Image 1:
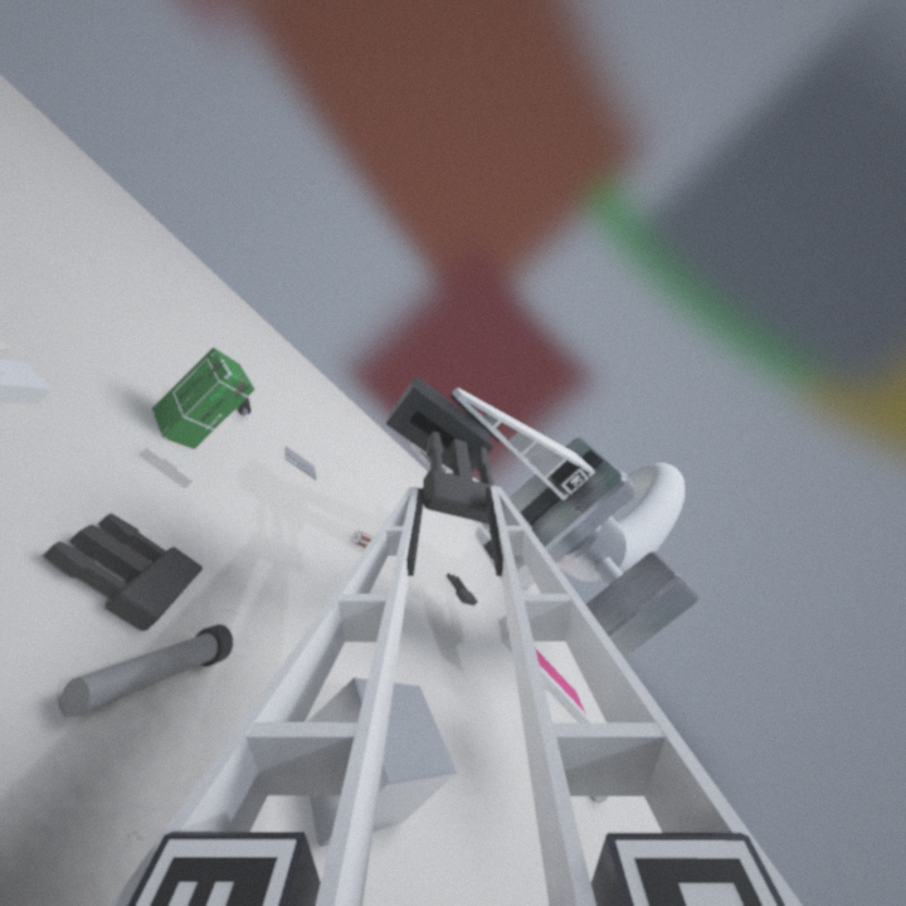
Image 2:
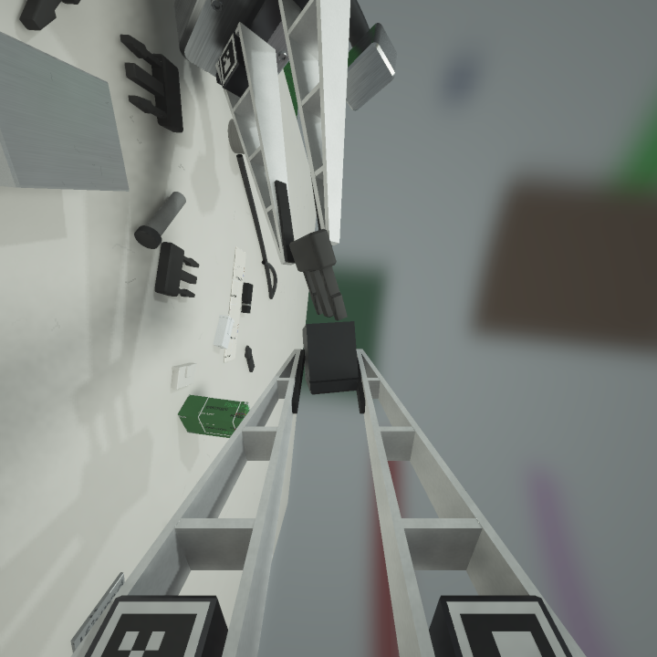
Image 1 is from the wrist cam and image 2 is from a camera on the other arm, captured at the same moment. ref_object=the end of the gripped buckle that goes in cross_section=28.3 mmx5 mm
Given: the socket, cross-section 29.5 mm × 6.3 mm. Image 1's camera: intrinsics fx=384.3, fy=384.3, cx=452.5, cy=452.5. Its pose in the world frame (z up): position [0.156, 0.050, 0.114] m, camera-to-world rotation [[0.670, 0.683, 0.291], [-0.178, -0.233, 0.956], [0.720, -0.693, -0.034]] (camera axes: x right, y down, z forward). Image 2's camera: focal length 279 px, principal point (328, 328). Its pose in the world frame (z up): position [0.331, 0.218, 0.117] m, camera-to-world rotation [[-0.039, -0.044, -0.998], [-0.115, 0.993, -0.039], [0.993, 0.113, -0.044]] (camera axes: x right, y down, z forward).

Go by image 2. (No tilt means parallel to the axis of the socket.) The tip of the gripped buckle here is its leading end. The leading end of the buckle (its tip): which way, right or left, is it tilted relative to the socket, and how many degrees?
Right, 14°
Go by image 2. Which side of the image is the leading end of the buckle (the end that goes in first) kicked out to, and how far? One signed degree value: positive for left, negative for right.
-14°
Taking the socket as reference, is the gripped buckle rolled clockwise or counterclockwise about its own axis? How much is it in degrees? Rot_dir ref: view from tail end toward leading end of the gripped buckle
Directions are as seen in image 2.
Counterclockwise, 12 degrees
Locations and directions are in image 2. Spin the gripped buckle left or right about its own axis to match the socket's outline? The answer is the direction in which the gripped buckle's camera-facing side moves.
Left
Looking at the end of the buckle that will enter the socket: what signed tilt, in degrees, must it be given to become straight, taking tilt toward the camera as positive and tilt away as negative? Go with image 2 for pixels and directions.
20°
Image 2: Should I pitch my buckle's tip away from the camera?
No.
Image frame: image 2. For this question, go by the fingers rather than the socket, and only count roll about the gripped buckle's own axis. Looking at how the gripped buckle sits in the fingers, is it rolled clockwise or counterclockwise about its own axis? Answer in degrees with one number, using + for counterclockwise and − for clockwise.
-28
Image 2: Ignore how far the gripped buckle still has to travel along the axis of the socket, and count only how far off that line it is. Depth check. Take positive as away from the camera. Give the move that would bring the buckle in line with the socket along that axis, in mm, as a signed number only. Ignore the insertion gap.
+6.7
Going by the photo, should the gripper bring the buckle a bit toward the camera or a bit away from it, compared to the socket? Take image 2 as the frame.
A bit away from the camera, 6.7 mm.
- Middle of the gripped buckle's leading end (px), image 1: (457, 444)
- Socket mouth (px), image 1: (440, 435)
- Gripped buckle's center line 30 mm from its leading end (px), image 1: (466, 499)
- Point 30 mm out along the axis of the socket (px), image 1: (441, 462)
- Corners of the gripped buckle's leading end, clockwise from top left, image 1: (433, 431), (486, 448), (480, 455), (427, 439)
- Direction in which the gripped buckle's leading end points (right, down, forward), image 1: [-0.09, -0.70, 0.71]
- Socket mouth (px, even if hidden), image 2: (324, 325)
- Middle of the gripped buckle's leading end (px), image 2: (331, 315)
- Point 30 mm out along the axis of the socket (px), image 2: (320, 265)
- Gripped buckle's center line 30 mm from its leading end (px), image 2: (310, 251)
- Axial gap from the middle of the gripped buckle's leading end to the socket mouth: 4.3 mm
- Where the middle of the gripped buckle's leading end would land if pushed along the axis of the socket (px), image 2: (331, 324)
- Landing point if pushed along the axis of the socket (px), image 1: (457, 440)
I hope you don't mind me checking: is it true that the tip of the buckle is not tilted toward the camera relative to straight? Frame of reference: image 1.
No
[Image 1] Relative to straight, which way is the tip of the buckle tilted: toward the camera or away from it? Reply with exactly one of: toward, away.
toward
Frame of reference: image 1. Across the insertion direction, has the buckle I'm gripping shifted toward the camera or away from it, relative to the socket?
It has shifted away from the camera.
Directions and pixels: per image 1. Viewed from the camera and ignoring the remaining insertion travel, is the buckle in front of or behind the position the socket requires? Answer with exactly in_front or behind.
behind
